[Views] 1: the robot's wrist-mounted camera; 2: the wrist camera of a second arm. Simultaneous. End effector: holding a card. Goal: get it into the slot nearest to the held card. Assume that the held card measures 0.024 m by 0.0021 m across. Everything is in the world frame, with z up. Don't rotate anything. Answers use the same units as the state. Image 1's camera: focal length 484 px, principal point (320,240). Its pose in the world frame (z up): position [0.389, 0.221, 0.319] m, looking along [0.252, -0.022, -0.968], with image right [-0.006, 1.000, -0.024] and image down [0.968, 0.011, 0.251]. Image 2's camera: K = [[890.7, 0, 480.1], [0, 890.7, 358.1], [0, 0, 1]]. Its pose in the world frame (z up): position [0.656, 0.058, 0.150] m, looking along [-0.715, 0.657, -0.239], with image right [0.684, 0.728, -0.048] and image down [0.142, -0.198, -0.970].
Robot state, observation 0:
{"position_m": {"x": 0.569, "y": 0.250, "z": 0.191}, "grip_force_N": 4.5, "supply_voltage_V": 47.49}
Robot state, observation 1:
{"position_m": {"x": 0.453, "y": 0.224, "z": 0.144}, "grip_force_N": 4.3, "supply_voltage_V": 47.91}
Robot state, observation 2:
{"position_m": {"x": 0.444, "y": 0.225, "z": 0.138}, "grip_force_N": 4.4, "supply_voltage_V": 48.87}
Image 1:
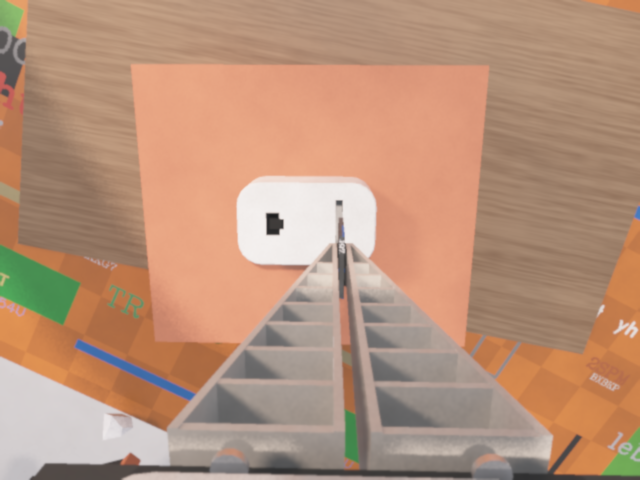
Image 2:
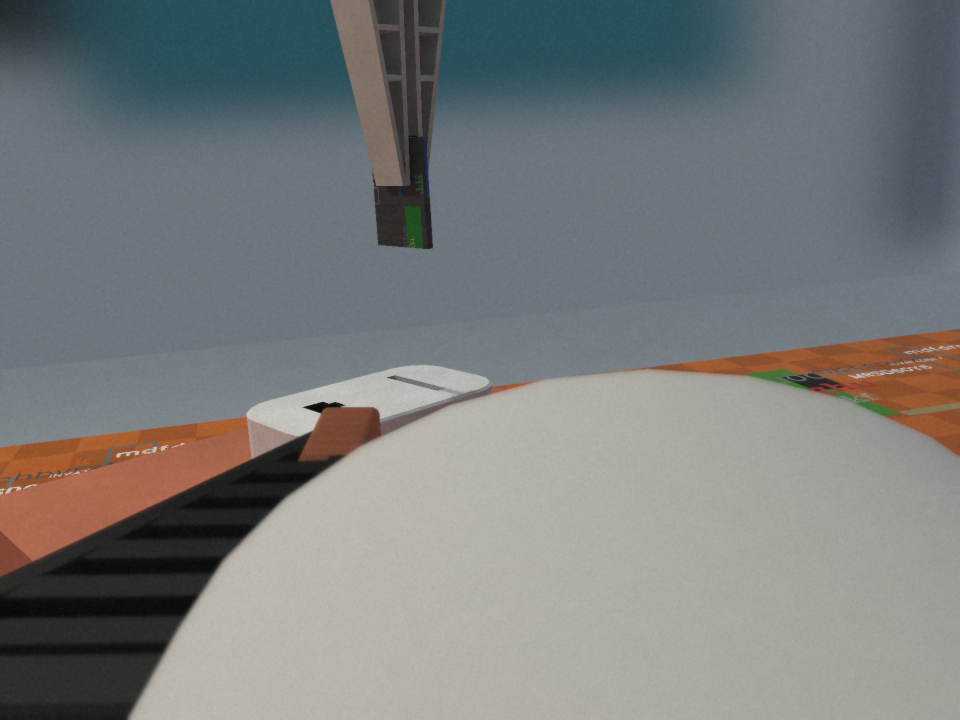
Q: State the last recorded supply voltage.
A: 48.87 V

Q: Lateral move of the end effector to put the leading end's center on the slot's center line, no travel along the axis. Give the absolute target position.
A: {"x": 0.445, "y": 0.225, "z": 0.138}

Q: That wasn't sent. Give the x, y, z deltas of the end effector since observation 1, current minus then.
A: {"x": -0.009, "y": 0.001, "z": -0.006}

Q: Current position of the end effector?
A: {"x": 0.444, "y": 0.225, "z": 0.138}

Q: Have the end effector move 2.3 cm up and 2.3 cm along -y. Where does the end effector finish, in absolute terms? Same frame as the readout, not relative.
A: {"x": 0.444, "y": 0.202, "z": 0.161}
